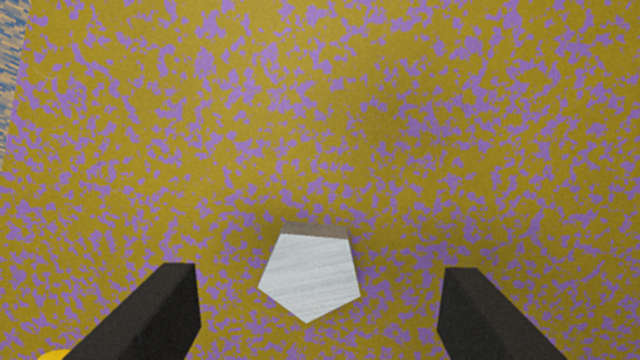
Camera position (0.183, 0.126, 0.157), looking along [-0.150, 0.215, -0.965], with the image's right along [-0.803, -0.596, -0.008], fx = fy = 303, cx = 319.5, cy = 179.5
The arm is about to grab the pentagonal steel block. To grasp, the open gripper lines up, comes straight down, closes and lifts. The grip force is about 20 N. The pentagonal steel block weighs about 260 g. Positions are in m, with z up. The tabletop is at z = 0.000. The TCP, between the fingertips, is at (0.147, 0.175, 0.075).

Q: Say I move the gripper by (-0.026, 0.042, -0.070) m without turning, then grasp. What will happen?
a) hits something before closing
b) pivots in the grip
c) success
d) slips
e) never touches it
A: c

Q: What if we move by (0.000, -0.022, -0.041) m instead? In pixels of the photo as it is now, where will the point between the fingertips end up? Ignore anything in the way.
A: (350, 202)

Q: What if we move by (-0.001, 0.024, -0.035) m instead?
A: (290, 286)
